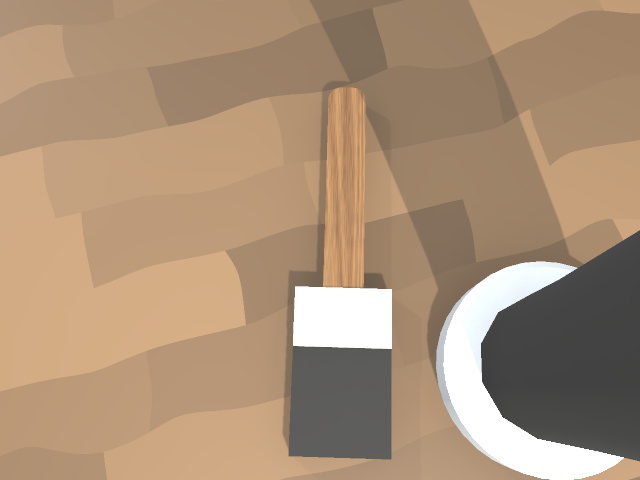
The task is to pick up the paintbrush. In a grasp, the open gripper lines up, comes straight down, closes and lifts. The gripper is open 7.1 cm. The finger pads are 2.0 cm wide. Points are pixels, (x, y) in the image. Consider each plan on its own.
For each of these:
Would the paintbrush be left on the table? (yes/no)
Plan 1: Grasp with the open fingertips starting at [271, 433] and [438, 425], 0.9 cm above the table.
no
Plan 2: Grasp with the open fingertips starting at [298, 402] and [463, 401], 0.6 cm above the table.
yes
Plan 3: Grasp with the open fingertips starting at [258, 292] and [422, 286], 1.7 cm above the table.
yes
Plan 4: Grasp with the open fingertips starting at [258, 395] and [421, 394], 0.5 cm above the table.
no
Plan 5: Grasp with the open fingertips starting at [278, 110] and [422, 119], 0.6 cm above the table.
no
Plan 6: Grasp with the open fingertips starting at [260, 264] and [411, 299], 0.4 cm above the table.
no
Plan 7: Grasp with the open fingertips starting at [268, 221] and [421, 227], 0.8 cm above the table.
no
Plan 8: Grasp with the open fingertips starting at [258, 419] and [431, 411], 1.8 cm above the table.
yes
